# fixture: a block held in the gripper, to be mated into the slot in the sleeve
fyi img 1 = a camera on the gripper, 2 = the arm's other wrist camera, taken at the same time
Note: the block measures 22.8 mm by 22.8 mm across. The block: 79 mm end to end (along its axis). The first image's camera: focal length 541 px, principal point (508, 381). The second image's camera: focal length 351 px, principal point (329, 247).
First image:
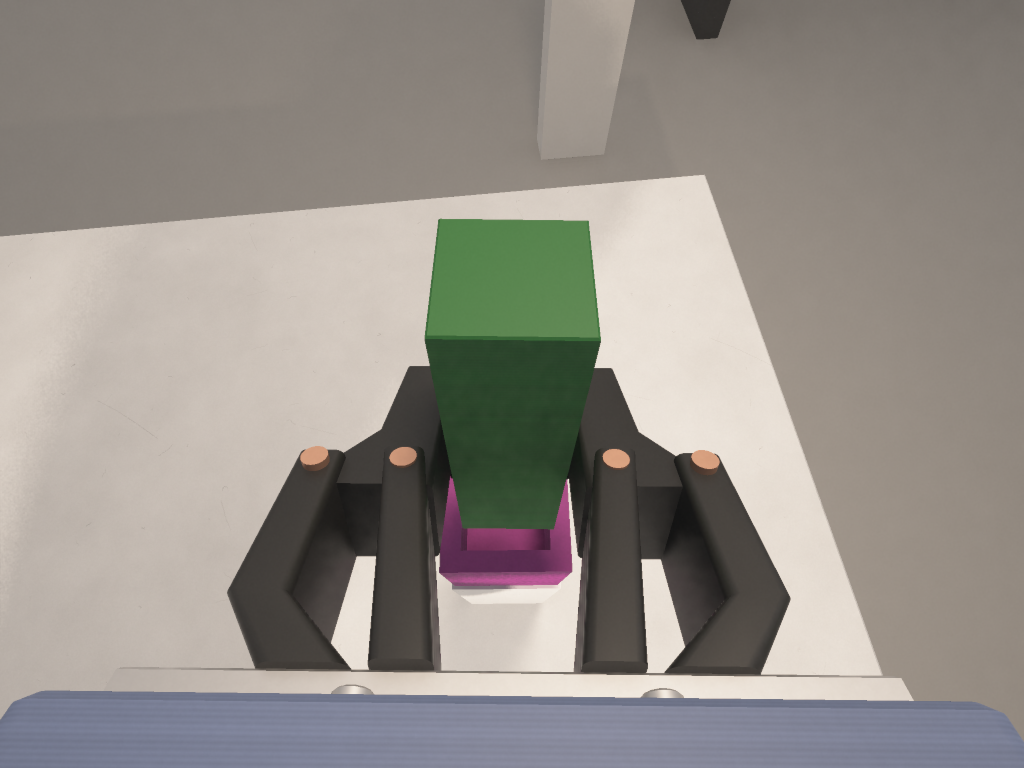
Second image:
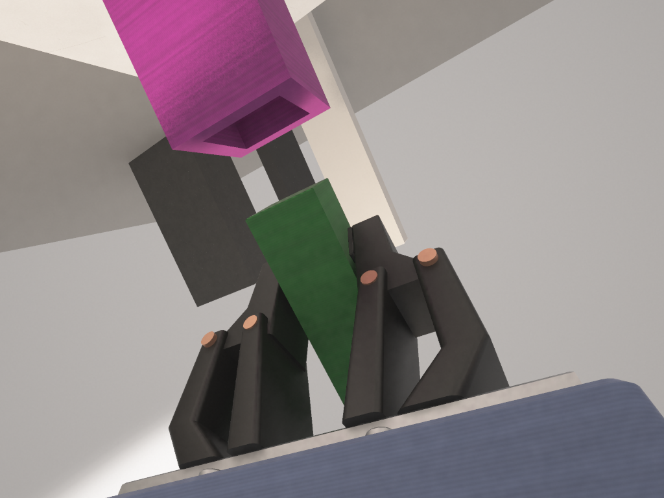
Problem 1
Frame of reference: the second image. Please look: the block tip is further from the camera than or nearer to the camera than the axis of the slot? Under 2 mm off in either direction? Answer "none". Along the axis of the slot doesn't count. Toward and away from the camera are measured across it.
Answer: none
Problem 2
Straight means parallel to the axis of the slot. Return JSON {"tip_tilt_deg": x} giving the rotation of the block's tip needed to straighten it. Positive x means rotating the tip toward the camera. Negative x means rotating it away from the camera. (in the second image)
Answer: {"tip_tilt_deg": -7.8}
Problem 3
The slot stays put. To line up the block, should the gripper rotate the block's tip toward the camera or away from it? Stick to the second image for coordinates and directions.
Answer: Rotate the tip 7.8° away from the camera.
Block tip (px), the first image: (508, 486)
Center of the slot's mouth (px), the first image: (505, 505)
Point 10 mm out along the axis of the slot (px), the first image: (505, 497)
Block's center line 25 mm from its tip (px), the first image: (509, 443)
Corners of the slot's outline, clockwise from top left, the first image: (462, 463), (547, 462), (550, 549), (460, 550)
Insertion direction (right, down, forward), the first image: [0.00, 0.42, 0.91]
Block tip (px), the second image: (289, 197)
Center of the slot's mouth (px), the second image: (260, 126)
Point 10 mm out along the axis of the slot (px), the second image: (274, 156)
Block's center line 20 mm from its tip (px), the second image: (316, 253)
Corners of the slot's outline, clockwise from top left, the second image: (202, 141), (279, 95), (310, 113), (246, 149)
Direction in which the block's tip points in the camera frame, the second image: [-0.43, -0.88, -0.21]
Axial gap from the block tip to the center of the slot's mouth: 23 mm
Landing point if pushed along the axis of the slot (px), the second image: (258, 128)
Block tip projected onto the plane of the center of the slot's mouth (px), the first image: (508, 504)
